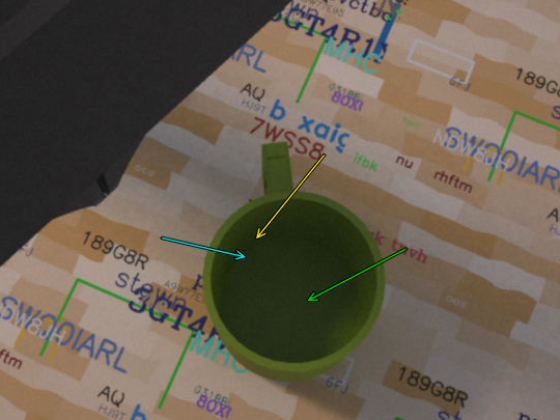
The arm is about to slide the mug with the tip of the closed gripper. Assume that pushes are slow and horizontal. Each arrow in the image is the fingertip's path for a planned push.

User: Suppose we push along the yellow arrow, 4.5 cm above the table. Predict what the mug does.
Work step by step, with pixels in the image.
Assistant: The push goes from (324, 155) to (257, 237).
In the image, it goes mostly down.
The center of mass is at (288, 283).
The push's line passes left of the center of mass.
Pushing down, left of the center of mass, turns it counterclockwise.
Answer: It slides, and turns counterclockwise by about 35° (seen from above).
